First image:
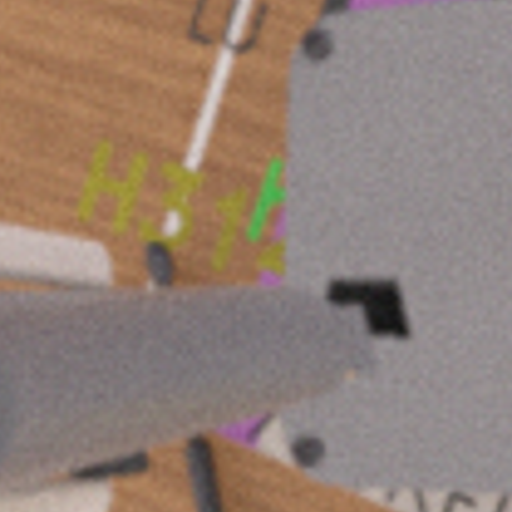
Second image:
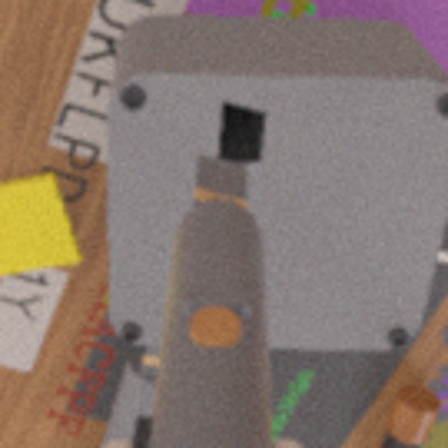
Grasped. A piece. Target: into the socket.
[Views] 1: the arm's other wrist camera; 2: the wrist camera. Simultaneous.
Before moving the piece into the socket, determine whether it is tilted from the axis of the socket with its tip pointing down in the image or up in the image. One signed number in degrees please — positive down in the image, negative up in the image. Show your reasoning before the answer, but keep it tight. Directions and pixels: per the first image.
Tip at (331, 337)
50 mm back along its center line: (160, 363)
If it were straight, that would be at (138, 320)
The difference has a component of 39.6 px down in the image
At about 9.47 px/mm, that's 39.6 / 9.47 = 4.2 mm
Its rear end leans asin(4.2 / 50) = 5° that way, so its tip points up in the image
Final answer: -5
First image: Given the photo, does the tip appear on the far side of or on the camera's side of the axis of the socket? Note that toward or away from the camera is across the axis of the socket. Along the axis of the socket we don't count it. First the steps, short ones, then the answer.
The first image: tip at (331, 337), socket at (362, 308)
The second image: tip at (221, 182), socket at (241, 136)
Let g be the gap along the axis, d the offset away from the first image's camera, and s the offset downward in the first image
s ≈ 5.2 mm
In the first image it looks 3.9 mm out along the axis: 0.39 g + 0.92 d - 0.03 s = 3.9
In the second image it looks 8.2 mm out along the axis: 0.48 g - 0.82 d - 0.3 s = 8.2
Solving: g = 16.2 mm, d = -2.4 mm
Final answer: Camera's side
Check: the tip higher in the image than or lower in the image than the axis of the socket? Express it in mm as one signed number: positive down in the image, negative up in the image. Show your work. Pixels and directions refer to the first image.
Tip at (331, 337), socket at (362, 308)
Gap along the axis ≈ 16.2 mm
Pushed straight in, it lands at (372, 341)
Its miss has a component of 31.9 px down in the image
Scale that way ≈ 6.17 px/mm
Offset = 31.9 / 6.17 = 5.2 mm
Final answer: 5.2
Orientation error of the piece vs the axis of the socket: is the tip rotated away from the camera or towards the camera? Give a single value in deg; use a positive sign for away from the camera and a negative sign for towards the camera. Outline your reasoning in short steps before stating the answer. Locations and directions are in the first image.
If it were straight, the piece would be seen about 24° from end-on
It's seen about 21° from end-on
Its rear end leans 24 - 21 = 3° towards the camera, so its tip points away from the camera
Final answer: 3
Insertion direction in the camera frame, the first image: [0.33, 0.01, 0.94]
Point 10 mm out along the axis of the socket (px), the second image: (246, 159)
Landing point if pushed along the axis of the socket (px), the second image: (216, 143)
